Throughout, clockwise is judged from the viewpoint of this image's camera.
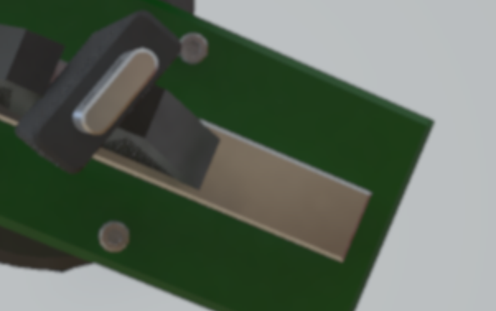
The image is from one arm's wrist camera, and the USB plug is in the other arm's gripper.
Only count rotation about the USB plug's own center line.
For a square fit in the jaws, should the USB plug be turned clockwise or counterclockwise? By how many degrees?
Counterclockwise, 17.5°
